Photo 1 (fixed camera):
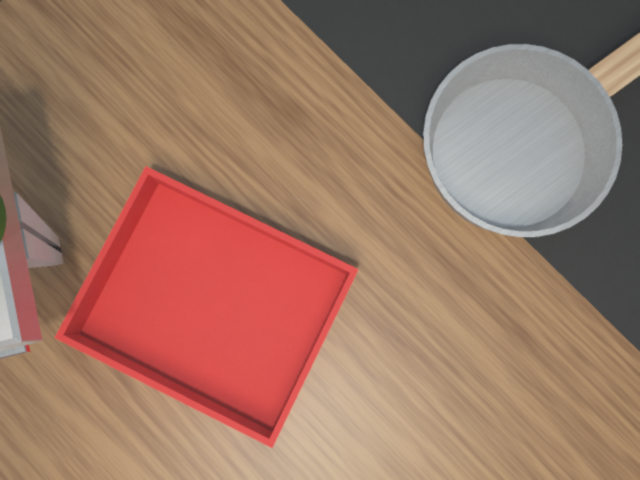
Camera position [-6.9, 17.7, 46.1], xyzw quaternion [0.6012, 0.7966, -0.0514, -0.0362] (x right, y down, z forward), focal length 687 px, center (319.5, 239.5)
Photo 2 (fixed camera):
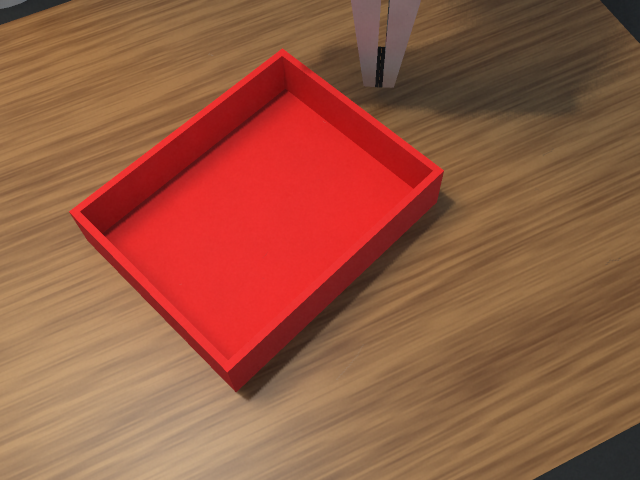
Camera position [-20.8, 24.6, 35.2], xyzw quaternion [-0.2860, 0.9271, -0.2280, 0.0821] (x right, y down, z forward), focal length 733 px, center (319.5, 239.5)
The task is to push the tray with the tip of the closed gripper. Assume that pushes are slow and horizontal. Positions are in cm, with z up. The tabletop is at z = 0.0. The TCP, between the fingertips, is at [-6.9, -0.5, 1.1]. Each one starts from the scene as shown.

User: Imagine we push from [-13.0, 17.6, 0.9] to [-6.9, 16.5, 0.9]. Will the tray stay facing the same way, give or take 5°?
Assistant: No

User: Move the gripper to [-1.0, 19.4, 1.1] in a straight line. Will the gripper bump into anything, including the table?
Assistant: Yes.

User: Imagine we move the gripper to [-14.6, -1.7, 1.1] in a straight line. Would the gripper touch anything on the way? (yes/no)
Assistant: no

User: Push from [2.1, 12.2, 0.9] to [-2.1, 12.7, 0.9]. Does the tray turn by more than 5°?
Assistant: Yes.

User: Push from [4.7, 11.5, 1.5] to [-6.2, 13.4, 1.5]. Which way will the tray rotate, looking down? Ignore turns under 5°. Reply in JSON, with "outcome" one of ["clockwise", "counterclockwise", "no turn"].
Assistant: {"outcome": "counterclockwise"}
